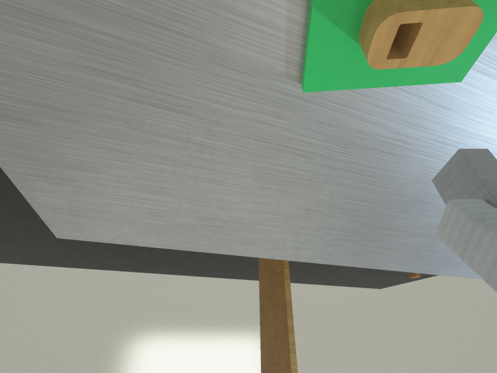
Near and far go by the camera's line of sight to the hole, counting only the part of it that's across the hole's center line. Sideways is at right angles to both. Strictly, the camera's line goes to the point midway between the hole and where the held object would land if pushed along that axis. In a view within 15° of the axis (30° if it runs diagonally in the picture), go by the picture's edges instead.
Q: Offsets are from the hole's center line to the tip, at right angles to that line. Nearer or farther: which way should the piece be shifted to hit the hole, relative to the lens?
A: Nearer
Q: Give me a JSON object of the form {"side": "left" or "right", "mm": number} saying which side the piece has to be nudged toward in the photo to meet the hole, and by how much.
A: {"side": "right", "mm": 5}
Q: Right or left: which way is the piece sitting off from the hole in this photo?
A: left
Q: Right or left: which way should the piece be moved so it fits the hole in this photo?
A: right
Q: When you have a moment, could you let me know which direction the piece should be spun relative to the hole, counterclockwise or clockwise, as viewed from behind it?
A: Counterclockwise
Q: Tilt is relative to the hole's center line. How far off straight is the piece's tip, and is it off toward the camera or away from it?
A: 5°, away from the camera
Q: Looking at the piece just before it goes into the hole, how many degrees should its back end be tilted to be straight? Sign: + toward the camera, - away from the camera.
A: -5°
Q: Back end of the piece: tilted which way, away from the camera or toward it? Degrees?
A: Toward the camera, 5°
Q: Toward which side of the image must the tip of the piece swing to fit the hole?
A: Right
